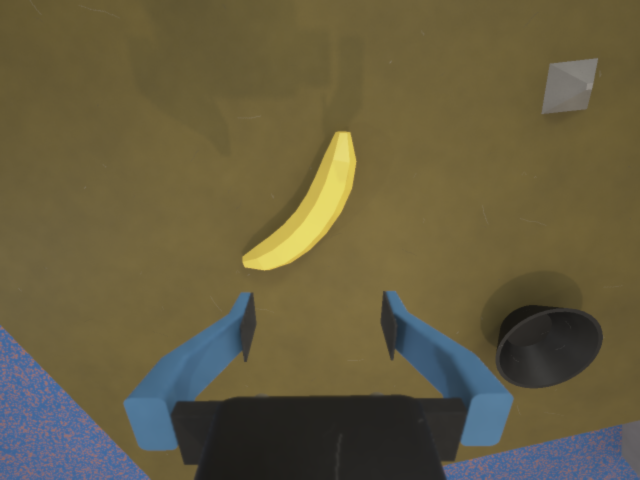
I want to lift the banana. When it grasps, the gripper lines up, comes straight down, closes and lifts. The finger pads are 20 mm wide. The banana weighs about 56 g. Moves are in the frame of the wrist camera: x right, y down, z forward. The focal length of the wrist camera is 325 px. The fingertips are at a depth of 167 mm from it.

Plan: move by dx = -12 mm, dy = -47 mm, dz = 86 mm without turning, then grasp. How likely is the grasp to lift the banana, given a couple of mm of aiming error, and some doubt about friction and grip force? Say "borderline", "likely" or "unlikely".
borderline

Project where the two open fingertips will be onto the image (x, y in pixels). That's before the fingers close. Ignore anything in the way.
(262, 224) and (345, 223)

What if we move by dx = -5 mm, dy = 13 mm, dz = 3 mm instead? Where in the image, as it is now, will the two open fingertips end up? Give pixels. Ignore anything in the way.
(246, 331) and (371, 330)

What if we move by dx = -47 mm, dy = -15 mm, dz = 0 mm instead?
(163, 278) and (290, 277)
